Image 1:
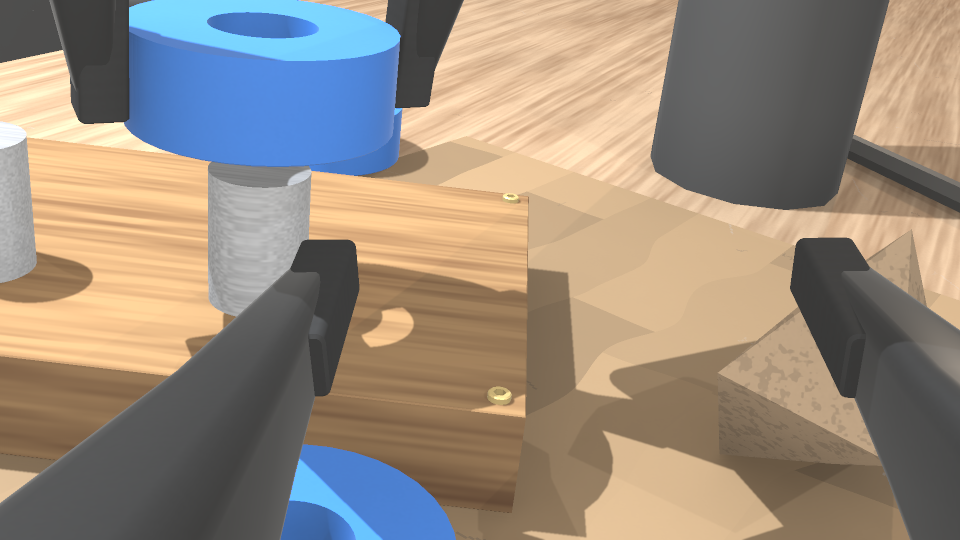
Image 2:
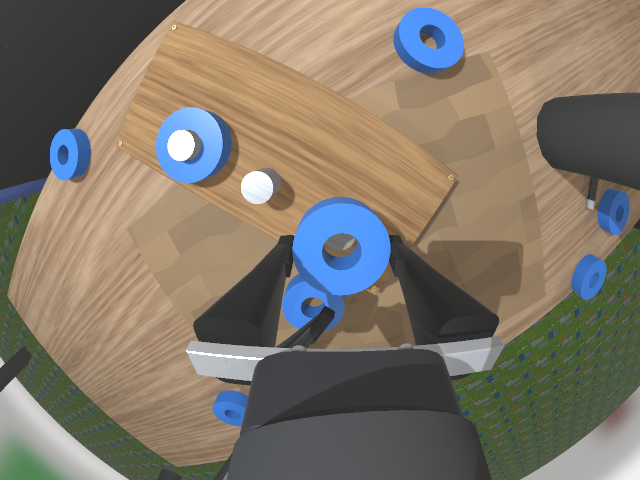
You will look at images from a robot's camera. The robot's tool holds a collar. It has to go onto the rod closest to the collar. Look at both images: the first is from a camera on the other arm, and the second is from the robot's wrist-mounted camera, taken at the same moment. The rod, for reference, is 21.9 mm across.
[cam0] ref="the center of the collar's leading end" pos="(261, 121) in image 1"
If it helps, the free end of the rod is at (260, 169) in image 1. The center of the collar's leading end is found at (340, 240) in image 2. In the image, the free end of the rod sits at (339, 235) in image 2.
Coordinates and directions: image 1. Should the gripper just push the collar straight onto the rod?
Yes. It's lined up and straight, so push it straight on.
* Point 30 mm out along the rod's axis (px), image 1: (262, 30)
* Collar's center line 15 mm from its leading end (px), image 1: (263, 51)
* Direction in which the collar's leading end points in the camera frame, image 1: [-0.11, 0.90, 0.42]
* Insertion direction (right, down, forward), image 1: [-0.11, 0.90, 0.42]
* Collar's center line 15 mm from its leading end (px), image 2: (341, 248)
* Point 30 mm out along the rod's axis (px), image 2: (341, 251)
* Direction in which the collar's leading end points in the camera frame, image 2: [0.04, -0.33, 0.94]
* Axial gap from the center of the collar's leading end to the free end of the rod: 10.7 mm
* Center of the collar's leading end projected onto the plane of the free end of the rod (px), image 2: (339, 235)
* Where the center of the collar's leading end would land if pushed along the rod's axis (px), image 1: (260, 169)
